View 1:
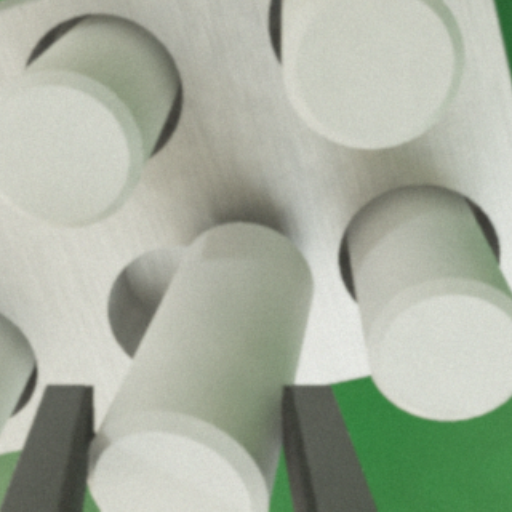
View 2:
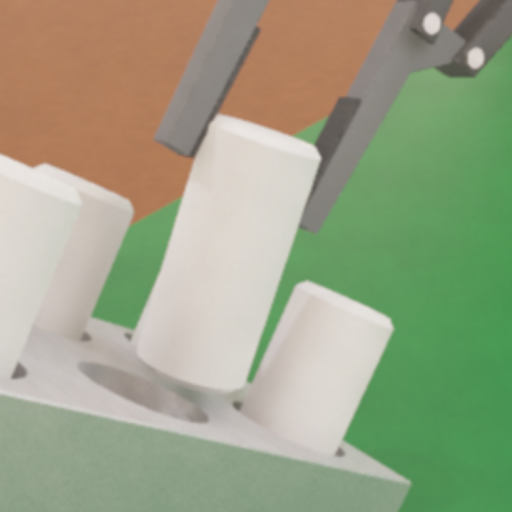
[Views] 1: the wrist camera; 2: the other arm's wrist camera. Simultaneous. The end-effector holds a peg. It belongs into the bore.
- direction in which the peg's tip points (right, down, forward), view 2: [-0.31, 0.91, 0.28]
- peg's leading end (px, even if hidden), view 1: (248,277)
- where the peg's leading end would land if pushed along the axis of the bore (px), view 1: (249,265)
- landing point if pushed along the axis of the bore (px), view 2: (180,393)
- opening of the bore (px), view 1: (181,314)
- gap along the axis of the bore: 5 mm
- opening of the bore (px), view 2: (143,392)

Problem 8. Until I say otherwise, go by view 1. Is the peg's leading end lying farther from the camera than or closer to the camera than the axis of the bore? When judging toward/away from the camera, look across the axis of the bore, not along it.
closer

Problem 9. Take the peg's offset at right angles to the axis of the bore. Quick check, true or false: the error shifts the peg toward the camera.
True
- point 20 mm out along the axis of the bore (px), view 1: (170,366)

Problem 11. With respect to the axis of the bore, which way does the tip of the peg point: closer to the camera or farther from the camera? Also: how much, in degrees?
closer, 5°

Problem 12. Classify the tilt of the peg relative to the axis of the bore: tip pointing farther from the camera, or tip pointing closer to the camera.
closer
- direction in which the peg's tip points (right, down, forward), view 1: [0.25, -0.38, 0.89]
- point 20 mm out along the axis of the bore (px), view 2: (178,311)

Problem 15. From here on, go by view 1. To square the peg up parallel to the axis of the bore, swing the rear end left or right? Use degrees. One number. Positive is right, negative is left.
8

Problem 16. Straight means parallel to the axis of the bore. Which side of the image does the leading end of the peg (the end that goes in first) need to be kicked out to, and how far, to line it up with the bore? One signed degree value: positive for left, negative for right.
8°
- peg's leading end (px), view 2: (188,373)
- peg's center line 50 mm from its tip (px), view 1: (188,447)
